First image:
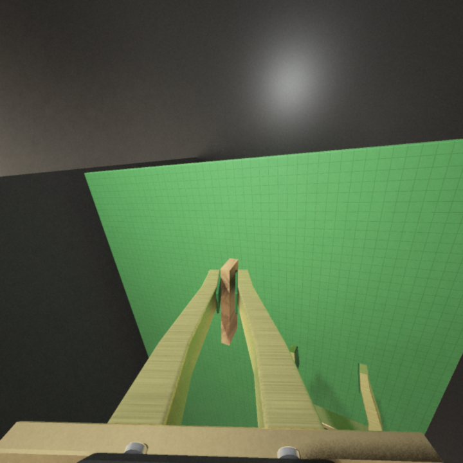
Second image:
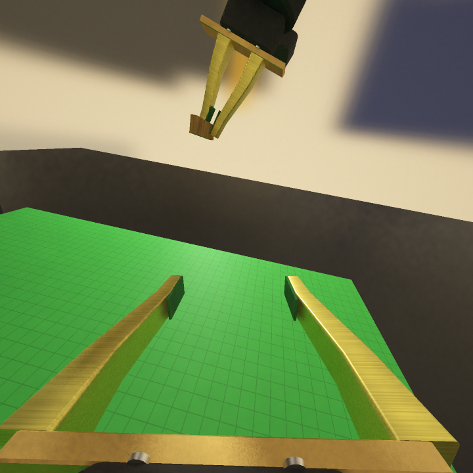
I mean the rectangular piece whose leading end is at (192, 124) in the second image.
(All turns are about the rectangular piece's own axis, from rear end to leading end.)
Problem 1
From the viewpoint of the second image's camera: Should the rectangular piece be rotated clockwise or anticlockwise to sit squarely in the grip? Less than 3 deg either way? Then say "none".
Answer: clockwise
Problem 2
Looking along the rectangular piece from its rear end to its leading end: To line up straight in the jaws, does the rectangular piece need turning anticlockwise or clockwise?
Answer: anticlockwise
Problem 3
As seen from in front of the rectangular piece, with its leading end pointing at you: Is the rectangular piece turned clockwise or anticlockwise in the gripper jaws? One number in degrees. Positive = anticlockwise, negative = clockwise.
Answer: 19
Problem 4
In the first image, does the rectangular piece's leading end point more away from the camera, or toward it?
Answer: away
